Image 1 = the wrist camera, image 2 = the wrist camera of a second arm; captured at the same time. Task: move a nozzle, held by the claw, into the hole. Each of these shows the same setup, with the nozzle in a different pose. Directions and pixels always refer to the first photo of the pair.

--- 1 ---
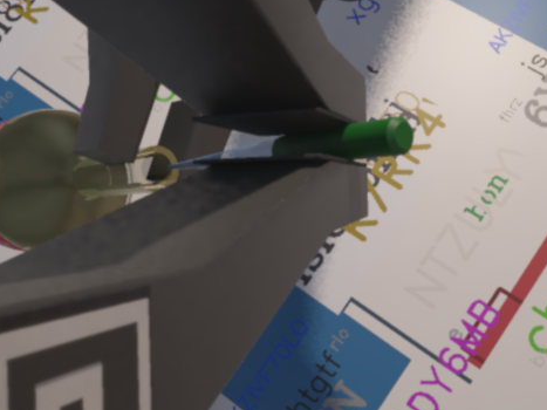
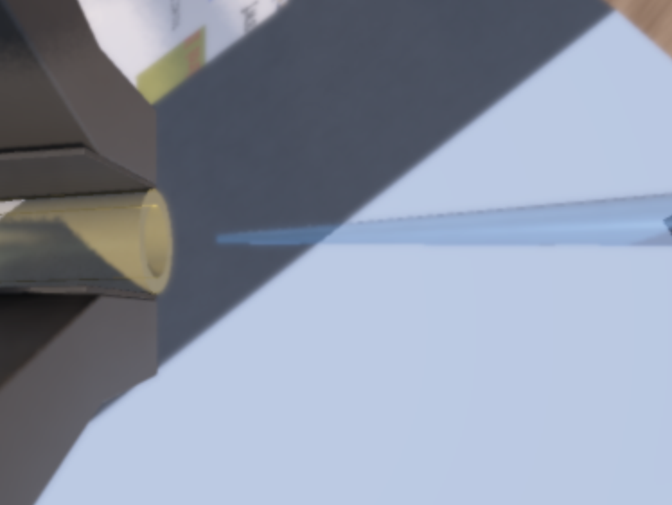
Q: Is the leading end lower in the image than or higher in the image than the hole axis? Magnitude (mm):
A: 0 mm
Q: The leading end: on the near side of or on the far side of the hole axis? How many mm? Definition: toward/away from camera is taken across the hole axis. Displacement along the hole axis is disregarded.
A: 0 mm
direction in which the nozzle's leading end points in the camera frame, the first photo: [-0.64, 0.00, 0.77]

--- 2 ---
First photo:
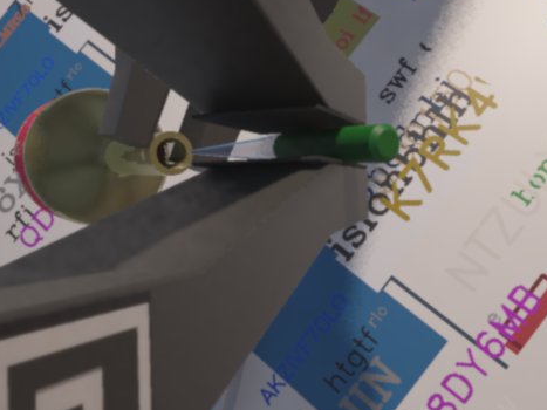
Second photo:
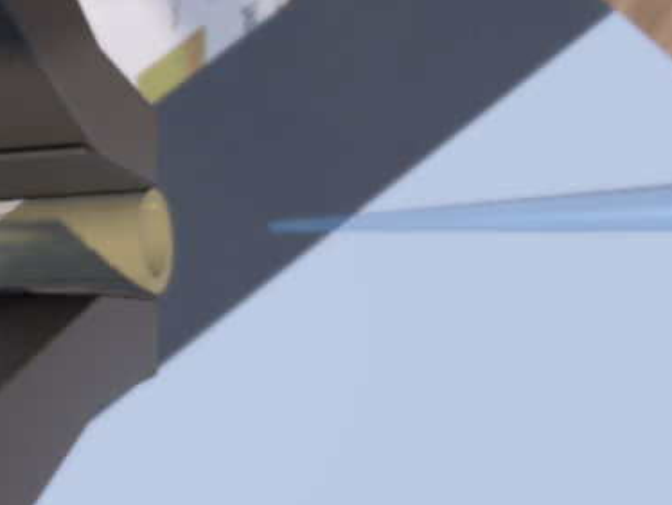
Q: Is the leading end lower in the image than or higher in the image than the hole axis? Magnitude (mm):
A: 0 mm
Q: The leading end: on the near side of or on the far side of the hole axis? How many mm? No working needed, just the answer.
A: far side, 1 mm
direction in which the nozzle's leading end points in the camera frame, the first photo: [-0.55, -0.06, 0.83]

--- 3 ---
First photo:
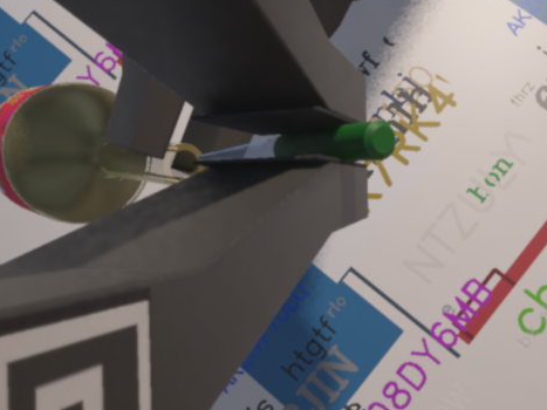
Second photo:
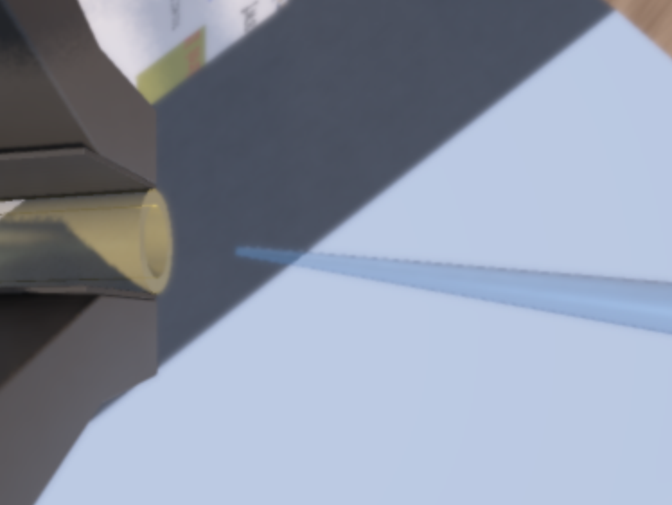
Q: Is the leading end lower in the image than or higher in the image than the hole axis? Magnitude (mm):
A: higher, 3 mm
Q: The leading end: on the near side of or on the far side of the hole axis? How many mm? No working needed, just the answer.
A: near side, 1 mm
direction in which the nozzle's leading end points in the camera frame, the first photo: [-0.52, -0.04, 0.85]

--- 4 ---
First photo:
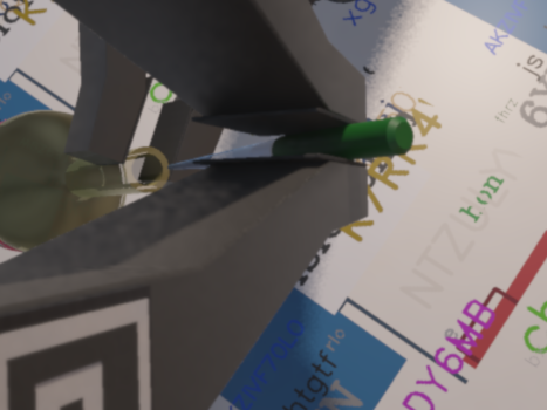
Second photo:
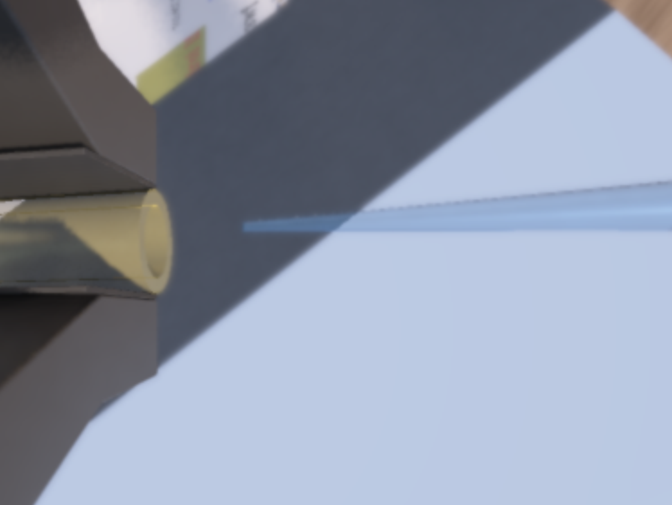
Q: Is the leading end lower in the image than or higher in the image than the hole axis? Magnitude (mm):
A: 0 mm
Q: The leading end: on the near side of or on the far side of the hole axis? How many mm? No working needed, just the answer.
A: far side, 1 mm
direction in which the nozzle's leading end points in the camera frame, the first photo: [-0.64, 0.00, 0.77]
